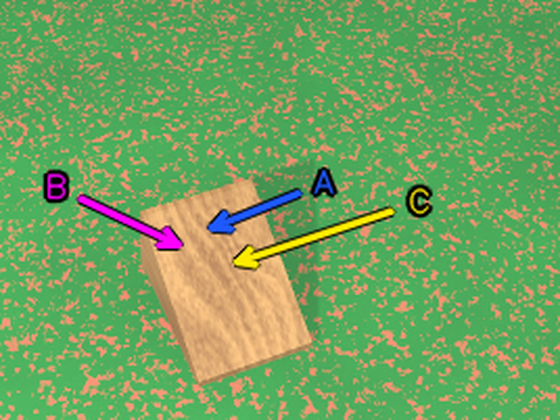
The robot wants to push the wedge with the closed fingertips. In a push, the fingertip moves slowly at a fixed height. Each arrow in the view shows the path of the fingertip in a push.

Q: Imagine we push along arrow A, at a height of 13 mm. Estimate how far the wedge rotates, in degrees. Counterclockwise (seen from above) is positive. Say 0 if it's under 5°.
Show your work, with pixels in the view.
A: The push goes from (298, 193) to (212, 227).
In the view, it goes mostly left.
The center of mass is at (216, 271). Projected to the push's height, it's at (216, 263).
The push's line passes above the center of mass.
Pushing left, above the center of mass, turns it counterclockwise.
Answer: 34
